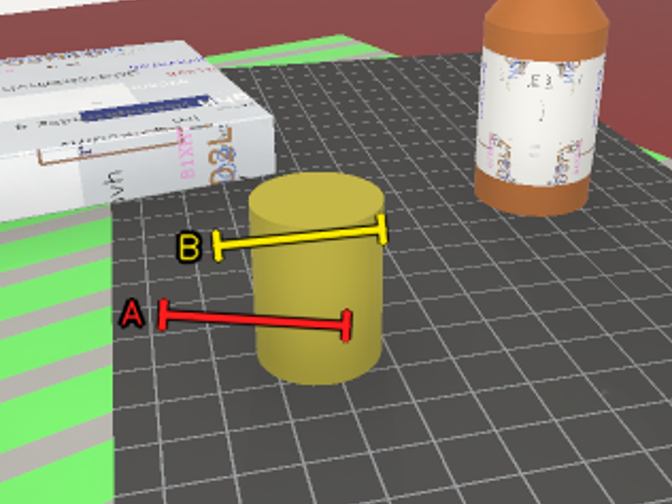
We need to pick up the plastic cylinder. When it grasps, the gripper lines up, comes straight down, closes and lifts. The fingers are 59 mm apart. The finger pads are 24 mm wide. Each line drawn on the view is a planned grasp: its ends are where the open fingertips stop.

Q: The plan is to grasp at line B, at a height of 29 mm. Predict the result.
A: It slips out as the fingers close.
